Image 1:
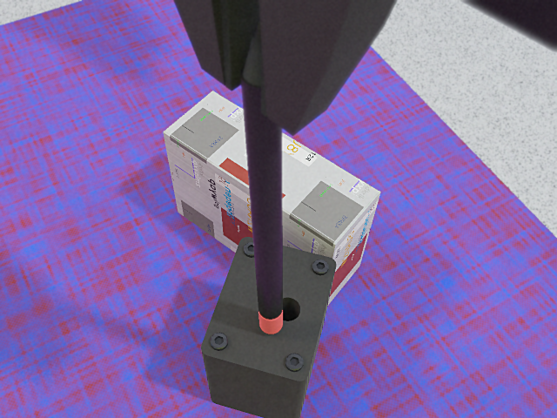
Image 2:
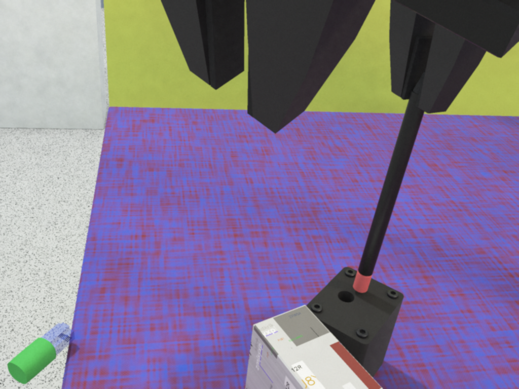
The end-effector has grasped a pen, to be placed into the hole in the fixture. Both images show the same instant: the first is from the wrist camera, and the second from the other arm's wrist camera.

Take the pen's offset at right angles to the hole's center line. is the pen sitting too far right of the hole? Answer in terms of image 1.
no
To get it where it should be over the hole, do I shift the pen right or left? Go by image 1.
right
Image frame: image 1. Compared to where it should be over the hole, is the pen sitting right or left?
left
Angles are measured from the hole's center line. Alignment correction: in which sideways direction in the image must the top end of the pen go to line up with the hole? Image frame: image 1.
Right
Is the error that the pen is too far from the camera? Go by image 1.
No
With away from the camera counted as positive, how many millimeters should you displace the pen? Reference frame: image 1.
7.2 mm
